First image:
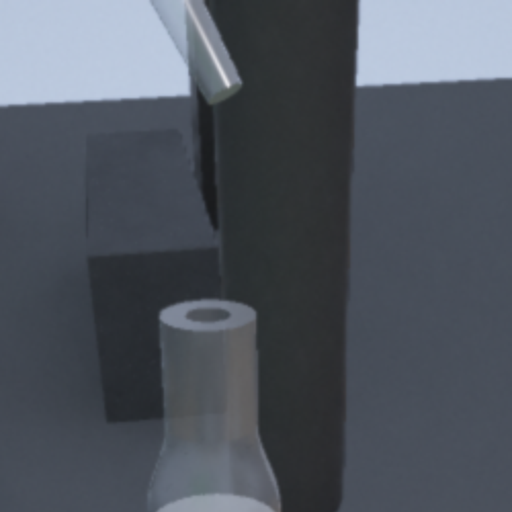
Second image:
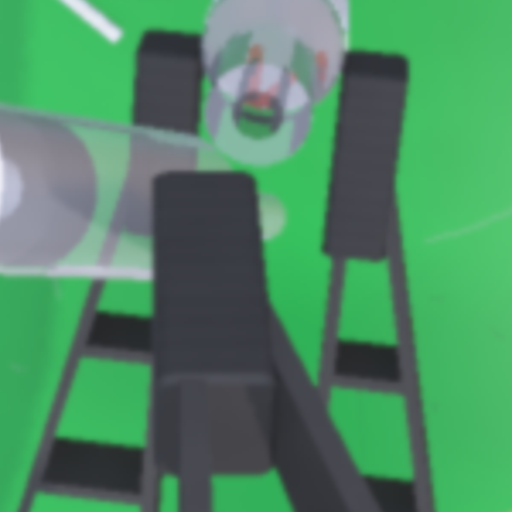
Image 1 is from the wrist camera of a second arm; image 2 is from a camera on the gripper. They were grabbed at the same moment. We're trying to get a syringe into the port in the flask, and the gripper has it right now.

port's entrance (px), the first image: (208, 314)
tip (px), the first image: (225, 93)
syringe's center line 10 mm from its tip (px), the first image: (185, 18)
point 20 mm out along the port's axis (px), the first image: (203, 163)
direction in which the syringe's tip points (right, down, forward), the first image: [0.47, 0.88, 0.09]
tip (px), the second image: (266, 216)
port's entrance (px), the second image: (258, 115)
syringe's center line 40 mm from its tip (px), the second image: (44, 193)
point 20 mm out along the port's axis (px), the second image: (245, 170)
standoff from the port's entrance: 28.6 mm
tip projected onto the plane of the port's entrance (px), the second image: (281, 131)
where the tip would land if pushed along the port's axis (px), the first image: (229, 319)
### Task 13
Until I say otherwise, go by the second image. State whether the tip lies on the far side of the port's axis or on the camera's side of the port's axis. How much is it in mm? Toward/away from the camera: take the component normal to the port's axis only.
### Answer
far side, 1.5 mm
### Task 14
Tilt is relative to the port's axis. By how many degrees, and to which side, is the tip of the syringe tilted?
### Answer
30° to the right
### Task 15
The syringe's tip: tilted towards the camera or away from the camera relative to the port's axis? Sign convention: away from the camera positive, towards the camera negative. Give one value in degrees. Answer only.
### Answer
+19
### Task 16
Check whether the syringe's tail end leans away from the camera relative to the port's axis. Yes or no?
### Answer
no
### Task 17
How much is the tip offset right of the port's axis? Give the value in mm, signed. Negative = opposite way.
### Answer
+3.2
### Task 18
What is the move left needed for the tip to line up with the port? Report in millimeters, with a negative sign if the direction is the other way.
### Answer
+3.2
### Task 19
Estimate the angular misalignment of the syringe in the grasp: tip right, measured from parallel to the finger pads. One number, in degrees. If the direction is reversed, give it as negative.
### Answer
+33
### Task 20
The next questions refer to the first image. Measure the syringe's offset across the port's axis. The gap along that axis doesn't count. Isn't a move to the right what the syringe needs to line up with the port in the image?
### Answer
No
